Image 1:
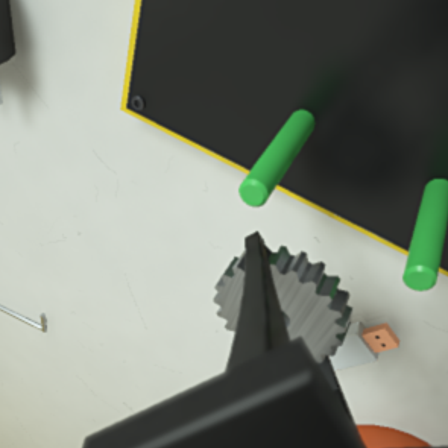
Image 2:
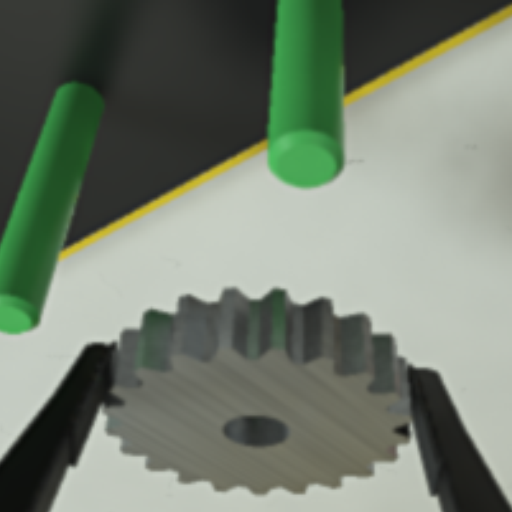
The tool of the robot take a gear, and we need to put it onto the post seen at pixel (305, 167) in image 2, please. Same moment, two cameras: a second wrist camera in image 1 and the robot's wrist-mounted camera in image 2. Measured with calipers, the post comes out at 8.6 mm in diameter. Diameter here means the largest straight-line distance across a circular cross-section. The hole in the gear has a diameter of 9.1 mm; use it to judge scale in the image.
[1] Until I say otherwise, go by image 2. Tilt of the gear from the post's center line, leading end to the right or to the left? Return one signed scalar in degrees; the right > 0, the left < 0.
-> -1.1
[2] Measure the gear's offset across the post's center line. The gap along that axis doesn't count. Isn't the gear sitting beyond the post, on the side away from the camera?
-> Yes
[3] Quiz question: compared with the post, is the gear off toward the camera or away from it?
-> Away from it
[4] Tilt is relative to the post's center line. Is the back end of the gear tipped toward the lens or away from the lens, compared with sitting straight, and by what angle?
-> Away from the lens, 2.6°
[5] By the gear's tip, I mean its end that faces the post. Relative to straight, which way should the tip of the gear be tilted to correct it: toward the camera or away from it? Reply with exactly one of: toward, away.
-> away
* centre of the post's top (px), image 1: (419, 281)
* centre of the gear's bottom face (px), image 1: (285, 299)
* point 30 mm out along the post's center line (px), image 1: (401, 362)
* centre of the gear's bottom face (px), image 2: (258, 374)
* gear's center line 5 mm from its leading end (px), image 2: (257, 406)
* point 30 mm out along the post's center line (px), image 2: (299, 408)
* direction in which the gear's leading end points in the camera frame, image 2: [0.05, -0.74, 0.67]
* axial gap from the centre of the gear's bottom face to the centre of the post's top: 0.0012 m
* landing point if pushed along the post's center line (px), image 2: (259, 367)
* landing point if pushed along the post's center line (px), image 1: (286, 296)
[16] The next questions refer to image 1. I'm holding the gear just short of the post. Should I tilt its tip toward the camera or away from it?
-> Away from the camera.
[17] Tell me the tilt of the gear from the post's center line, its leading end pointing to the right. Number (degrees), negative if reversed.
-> 1.4
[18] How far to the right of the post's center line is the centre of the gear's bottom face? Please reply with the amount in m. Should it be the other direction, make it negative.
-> -0.0330
